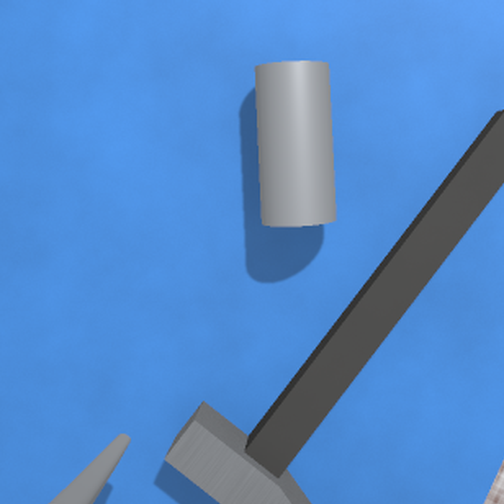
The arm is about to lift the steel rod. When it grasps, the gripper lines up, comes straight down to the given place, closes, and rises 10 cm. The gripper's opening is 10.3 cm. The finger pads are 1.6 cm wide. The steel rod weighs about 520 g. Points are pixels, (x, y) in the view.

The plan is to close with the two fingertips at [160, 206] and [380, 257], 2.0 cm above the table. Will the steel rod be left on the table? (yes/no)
yes
